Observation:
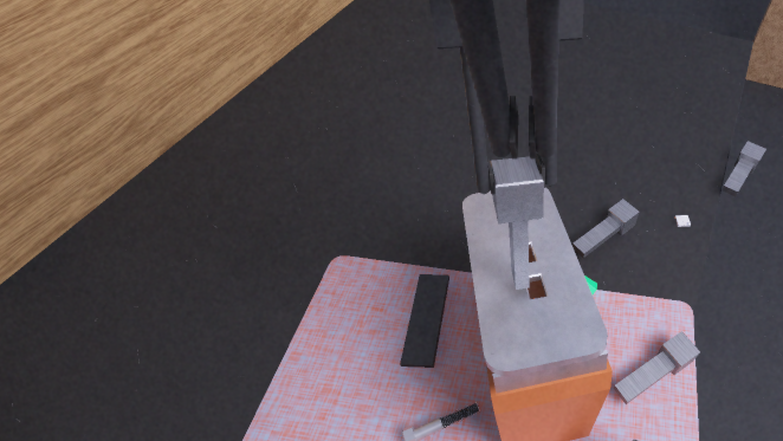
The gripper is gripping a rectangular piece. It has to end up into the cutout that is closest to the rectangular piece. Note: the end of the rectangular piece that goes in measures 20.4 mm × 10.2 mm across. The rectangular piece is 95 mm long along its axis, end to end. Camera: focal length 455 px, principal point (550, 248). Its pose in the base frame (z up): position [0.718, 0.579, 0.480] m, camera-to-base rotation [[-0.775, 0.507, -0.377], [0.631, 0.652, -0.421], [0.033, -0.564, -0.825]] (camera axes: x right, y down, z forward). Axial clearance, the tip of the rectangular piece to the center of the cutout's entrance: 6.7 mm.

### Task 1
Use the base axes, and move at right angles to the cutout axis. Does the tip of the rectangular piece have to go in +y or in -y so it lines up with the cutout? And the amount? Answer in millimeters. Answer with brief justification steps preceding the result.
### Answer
Move right ≈ 10.9 mm, along [-0.83, 0.55, 0.03]
Move away from the camera ≈ -2.5 mm, along [-0.54, -0.80, -0.25]
y: 10.9 × 0.55 + -2.5 × -0.8 = 8.0 mm
Final answer: 8.0 mm +y
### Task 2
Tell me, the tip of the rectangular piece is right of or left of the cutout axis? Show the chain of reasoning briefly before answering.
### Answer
Tip at (520, 278), cutout at (535, 286)
Gap along the axis ≈ 6.7 mm
Pushed straight in, it lands at (520, 285)
Its miss has a component of 14.5 px left
Scale that way ≈ 1.33 px/mm
Offset = 14.5 / 1.33 = 10.9 mm
Final answer: left
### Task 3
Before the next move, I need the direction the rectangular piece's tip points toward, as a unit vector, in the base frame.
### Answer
[0.13, 0.18, -0.97]
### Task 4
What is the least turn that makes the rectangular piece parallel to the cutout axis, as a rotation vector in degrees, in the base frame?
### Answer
[2, 1, 1]
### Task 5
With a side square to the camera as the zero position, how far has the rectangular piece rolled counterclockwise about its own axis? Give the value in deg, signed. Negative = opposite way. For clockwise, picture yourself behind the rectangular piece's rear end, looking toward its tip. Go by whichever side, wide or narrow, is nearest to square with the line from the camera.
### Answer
+8
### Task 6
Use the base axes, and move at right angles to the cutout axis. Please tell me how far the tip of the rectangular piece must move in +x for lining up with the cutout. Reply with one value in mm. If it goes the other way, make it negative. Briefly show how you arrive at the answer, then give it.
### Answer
Move right ≈ 10.9 mm, along [-0.83, 0.55, 0.03]
Move away from the camera ≈ -2.5 mm, along [-0.54, -0.80, -0.25]
x: 10.9 × -0.83 + -2.5 × -0.54 = -7.7 mm
Final answer: -7.7
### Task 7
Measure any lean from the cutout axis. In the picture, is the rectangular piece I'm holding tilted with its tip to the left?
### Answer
Yes
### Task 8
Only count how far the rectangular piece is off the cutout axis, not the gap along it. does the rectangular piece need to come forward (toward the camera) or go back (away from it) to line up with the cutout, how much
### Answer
forward, 2.5 mm
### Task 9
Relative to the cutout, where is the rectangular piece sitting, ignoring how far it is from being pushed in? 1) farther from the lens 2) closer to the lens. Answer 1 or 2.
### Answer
1
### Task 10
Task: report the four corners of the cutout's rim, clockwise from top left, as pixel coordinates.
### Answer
(524, 277), (540, 274), (546, 295), (530, 298)
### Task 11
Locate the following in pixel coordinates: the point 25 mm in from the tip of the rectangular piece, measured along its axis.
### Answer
(519, 254)
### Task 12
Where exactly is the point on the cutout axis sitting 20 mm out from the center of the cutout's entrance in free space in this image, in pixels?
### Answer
(534, 267)
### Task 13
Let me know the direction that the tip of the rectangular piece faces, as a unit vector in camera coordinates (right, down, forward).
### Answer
[-0.02, 0.74, 0.68]
